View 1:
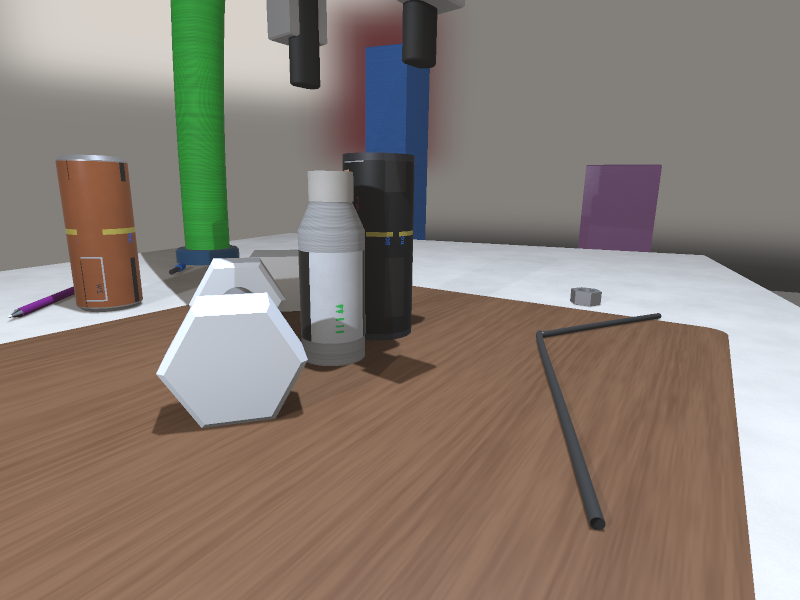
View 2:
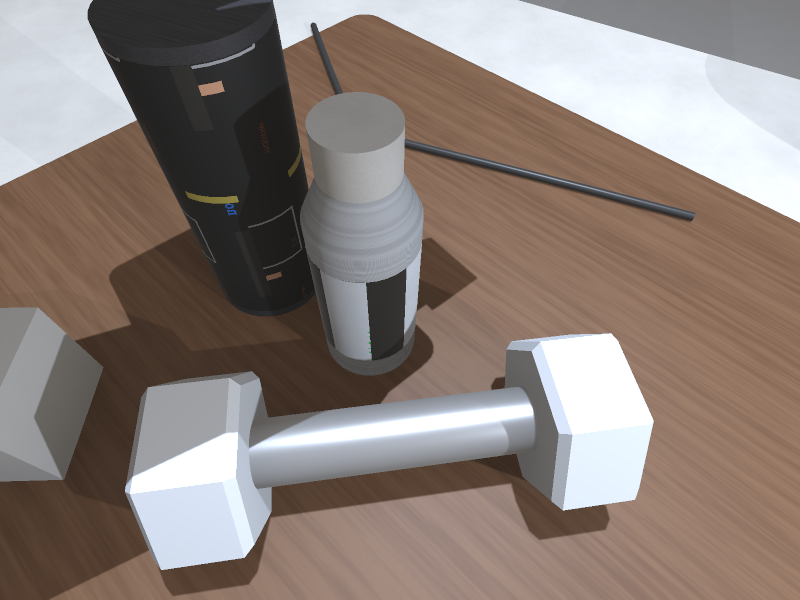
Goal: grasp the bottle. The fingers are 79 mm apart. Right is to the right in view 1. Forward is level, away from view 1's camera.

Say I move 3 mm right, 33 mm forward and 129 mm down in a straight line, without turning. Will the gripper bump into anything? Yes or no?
Yes
